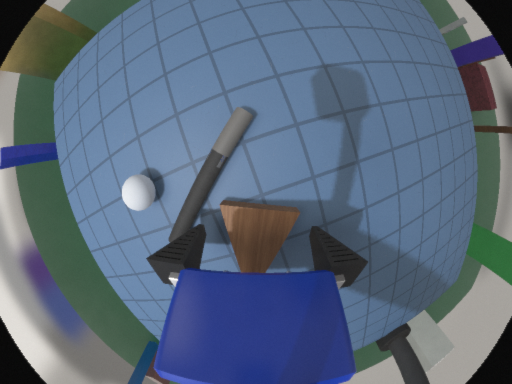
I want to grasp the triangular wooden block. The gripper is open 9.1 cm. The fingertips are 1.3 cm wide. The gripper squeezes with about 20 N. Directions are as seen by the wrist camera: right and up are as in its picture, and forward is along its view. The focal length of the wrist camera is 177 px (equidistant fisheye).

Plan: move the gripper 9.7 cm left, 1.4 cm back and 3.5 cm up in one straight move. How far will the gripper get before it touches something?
About 5.4 cm

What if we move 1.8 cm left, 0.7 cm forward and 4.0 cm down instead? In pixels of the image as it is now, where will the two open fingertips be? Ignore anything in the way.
(192, 266) and (287, 270)
